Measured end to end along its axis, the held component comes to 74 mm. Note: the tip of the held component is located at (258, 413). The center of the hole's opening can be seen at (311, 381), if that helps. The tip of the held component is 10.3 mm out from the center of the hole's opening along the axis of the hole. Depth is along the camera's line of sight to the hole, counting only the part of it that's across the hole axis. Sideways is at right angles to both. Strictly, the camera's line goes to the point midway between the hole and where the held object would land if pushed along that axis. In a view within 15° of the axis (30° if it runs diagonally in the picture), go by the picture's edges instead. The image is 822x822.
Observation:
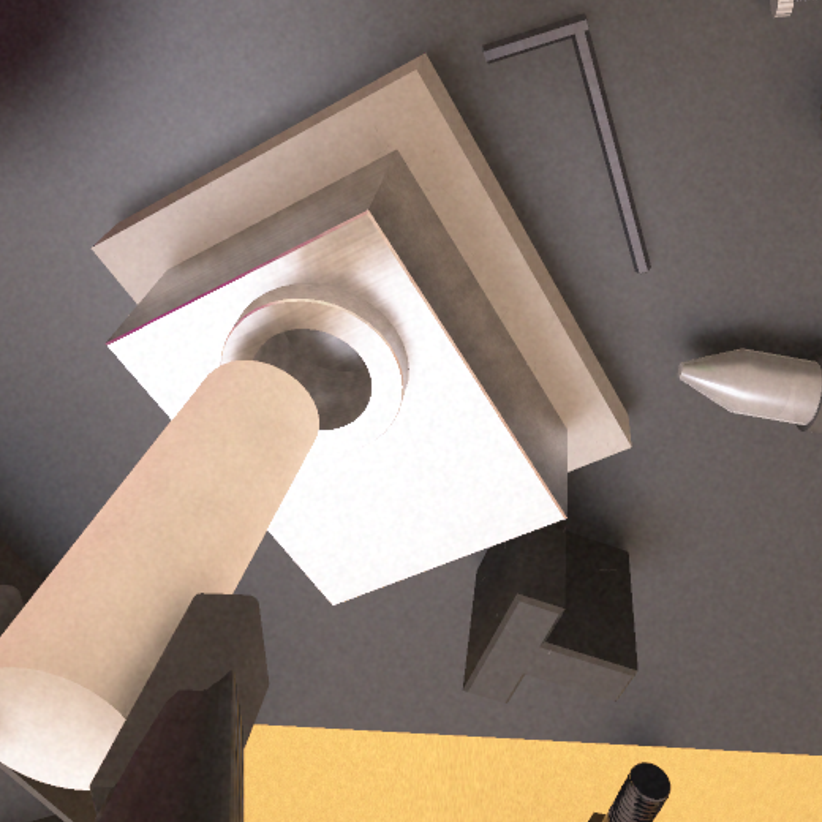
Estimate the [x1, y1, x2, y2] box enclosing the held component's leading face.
[198, 360, 319, 462]
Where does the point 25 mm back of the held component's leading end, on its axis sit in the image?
(206, 493)
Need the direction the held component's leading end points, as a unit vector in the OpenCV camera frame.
[0.12, -0.53, 0.84]
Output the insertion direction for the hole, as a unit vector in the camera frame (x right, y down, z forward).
[0.03, -0.54, 0.84]
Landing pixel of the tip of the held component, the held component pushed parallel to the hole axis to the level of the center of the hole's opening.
(272, 385)
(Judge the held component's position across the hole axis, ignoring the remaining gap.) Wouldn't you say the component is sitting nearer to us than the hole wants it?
No
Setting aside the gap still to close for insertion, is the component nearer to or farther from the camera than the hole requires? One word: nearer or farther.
farther
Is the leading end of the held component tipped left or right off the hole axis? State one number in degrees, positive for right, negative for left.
+4
